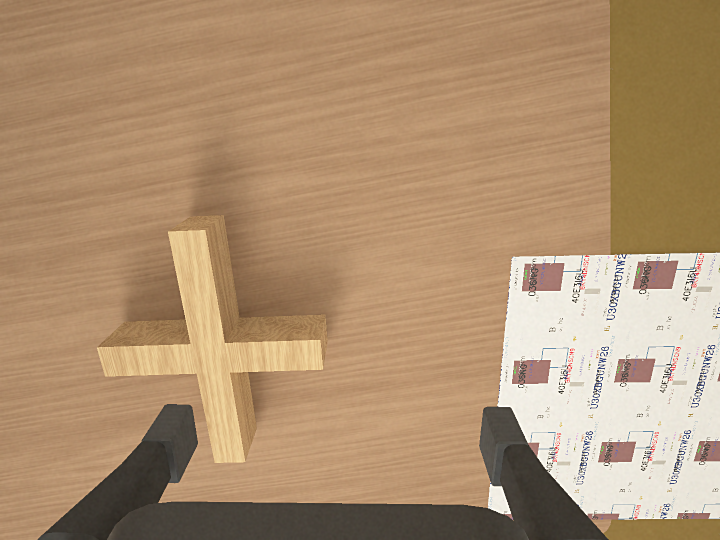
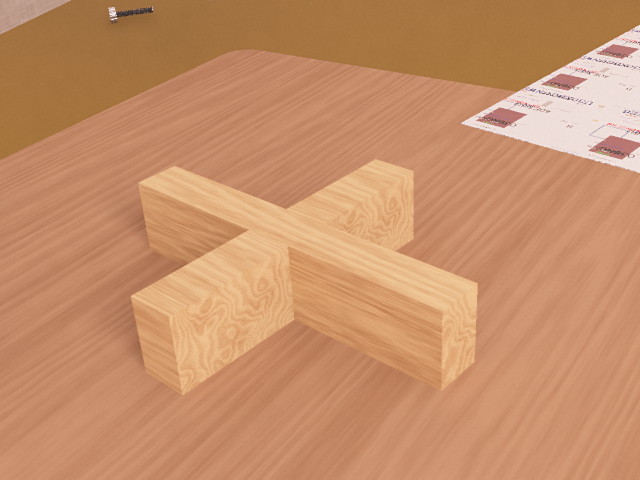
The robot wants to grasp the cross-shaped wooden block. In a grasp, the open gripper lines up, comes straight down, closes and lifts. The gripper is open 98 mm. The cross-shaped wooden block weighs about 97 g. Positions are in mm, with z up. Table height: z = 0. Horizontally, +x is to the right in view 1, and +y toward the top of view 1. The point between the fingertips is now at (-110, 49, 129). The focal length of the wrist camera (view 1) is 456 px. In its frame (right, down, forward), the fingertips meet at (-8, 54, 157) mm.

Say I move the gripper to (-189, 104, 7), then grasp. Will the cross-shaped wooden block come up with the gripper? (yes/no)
no
